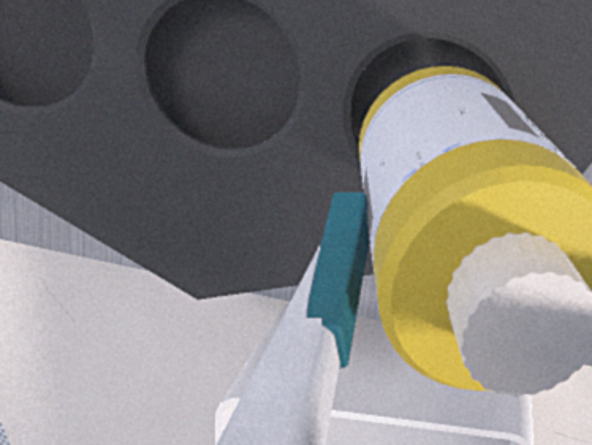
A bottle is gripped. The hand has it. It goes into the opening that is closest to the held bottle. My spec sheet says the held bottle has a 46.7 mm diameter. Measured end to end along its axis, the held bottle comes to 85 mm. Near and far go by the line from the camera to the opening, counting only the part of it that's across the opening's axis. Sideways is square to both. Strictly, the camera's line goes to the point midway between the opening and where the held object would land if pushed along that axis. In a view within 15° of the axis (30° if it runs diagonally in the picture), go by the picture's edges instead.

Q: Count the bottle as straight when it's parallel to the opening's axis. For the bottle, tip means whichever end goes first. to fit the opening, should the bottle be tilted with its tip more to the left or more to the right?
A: right
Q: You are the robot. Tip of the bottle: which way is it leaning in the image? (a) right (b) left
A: b
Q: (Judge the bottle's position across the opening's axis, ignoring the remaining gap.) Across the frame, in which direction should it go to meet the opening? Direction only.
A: left
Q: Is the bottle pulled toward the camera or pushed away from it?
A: pushed
